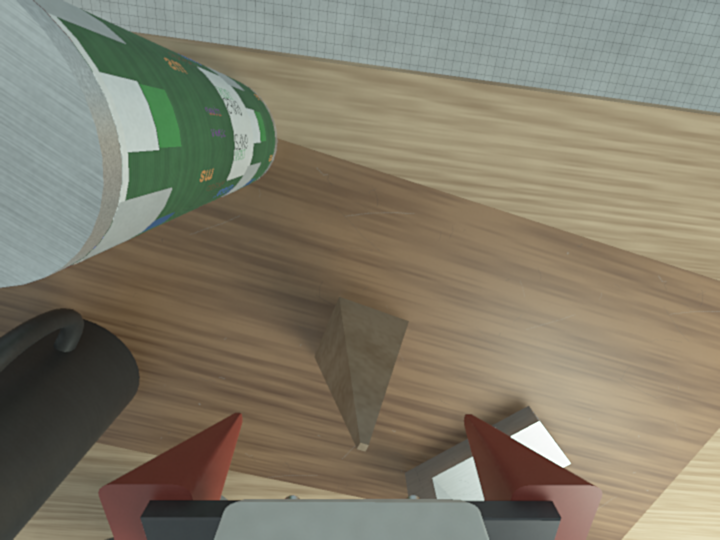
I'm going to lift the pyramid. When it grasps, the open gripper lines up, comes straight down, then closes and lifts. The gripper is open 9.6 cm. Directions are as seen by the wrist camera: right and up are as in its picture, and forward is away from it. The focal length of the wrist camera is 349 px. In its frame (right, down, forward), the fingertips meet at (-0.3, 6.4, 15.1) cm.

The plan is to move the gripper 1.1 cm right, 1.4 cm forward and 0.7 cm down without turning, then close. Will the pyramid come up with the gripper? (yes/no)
yes
